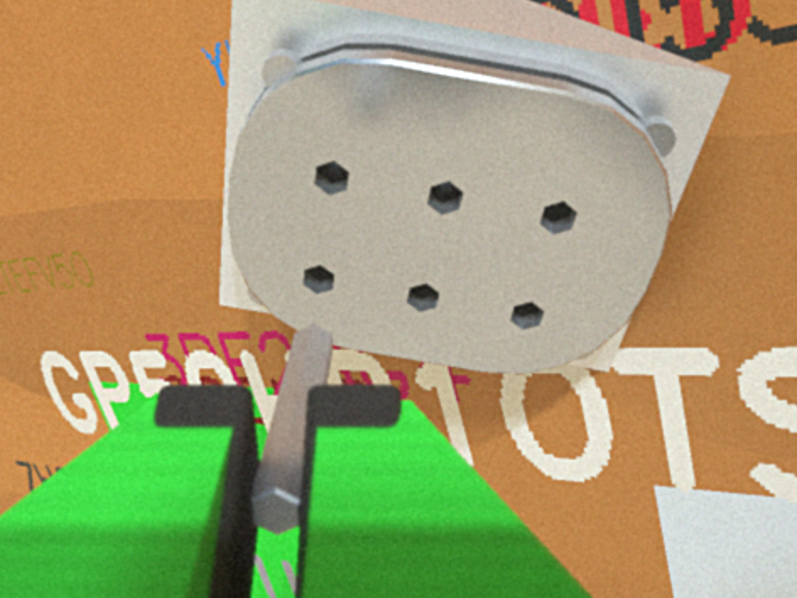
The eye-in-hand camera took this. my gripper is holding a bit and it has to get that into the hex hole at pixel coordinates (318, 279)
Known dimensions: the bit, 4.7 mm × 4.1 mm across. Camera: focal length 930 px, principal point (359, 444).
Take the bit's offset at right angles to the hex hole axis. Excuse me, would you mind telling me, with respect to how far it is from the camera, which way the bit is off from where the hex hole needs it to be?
Too near the camera

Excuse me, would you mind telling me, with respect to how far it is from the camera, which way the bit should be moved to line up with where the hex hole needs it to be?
Farther from the camera

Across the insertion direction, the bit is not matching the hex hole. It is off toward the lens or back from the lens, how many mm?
Toward the lens, 12.5 mm.

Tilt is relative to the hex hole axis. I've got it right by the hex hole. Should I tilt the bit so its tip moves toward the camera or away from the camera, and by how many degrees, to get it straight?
Tip toward the camera, 11°

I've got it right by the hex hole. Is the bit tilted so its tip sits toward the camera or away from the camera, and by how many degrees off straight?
Tip away from the camera, 11°

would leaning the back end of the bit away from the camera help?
yes

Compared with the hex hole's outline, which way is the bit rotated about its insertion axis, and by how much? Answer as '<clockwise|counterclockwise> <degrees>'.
counterclockwise 8

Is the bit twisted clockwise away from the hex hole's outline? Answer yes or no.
No

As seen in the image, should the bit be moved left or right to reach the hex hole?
Left
